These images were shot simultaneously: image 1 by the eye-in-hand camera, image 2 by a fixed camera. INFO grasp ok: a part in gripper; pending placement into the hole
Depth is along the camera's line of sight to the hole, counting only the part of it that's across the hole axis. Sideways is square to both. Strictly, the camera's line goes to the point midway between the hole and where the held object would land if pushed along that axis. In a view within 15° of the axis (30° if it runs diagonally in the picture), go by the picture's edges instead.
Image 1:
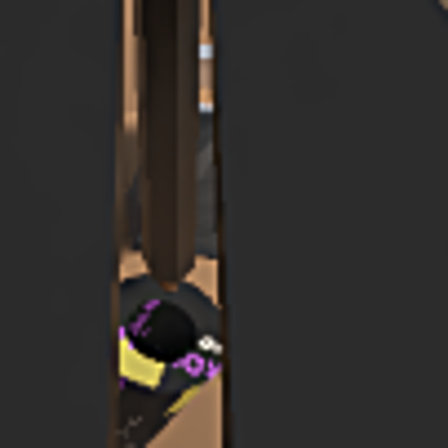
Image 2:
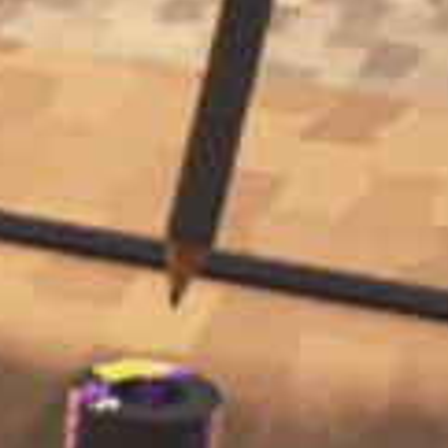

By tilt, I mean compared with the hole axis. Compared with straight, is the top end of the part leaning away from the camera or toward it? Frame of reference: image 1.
Toward

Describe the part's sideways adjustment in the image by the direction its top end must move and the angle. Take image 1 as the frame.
Right, 14°

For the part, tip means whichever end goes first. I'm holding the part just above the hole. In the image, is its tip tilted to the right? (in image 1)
Yes

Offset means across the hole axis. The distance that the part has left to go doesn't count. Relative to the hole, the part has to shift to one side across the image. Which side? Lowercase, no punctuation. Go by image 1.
right

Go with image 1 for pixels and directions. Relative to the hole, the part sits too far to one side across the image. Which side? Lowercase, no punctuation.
left

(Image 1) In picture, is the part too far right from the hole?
No
